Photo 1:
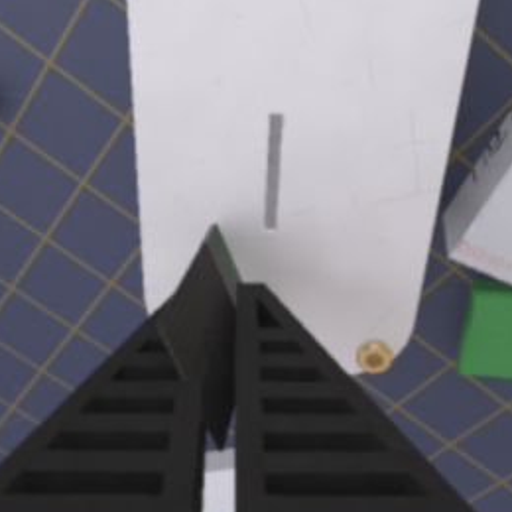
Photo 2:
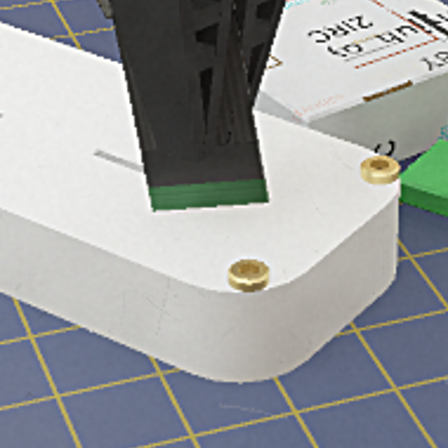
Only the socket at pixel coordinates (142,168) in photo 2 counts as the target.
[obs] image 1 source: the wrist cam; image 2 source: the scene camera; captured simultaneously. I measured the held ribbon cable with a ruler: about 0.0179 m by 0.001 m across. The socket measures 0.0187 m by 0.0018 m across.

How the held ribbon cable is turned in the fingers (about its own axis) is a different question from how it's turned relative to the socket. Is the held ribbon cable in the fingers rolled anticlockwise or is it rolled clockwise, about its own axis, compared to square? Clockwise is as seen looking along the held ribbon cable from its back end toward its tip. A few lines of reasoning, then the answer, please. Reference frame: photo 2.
Across its tip, its midline runs from (153, 210) to (269, 201)
Square in the fingers, that would run from (162, 199) to (260, 212)
So it's rolled about 23° anticlockwise
So: anticlockwise

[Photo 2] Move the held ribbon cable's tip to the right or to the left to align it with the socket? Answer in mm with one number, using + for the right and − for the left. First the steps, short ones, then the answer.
Tip at (210, 205), socket at (142, 168)
Gap along the axis ≈ 1.7 mm
Pushed straight in, it lands at (211, 215)
Its miss has a component of 66.5 px to the right
Scale that way ≈ 6.58 px/mm
Offset = 66.5 / 6.58 = 10.1 mm
So: -10.1

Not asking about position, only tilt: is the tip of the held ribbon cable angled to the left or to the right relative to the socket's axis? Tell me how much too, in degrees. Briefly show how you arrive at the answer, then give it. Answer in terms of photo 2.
Tip at (210, 205)
10 mm back along its center line: (198, 145)
If it were straight, that would be at (209, 148)
The difference has a component of 10.0 px to the left
At about 6.83 px/mm, that's 10.0 / 6.83 = 1.5 mm
Its back end leans asin(1.5 / 10) = 9° that way, so its tip points to the right
So: right, 9°

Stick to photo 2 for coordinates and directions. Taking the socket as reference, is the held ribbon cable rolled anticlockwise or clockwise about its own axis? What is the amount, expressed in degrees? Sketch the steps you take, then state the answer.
Across its tip, its midline runs from (153, 210) to (269, 201)
Matched to the socket, that would run from (164, 198) to (258, 214)
So it's rolled about 26° anticlockwise
So: anticlockwise, 26°

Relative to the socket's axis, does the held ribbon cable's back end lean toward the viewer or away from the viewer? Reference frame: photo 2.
away

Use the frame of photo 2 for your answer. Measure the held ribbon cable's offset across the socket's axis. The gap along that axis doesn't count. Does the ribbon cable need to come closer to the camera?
No.

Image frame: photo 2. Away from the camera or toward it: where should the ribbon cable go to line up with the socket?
Away from it
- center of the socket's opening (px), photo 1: (273, 175)
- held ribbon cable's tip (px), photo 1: (236, 273)
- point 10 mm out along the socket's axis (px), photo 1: (264, 205)
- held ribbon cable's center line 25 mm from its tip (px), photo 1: (210, 339)
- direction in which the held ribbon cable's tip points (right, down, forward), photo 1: [0.16, -0.41, 0.90]
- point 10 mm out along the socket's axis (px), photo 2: (140, 112)
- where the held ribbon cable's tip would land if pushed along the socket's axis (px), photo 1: (237, 267)

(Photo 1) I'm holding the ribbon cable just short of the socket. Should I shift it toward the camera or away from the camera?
I should shift it toward the camera.

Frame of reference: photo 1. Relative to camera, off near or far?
Far

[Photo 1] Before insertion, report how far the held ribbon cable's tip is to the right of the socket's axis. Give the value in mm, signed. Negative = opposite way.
-1.4

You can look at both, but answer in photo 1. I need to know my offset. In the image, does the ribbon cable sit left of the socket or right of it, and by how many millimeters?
Left of it, 1.4 mm
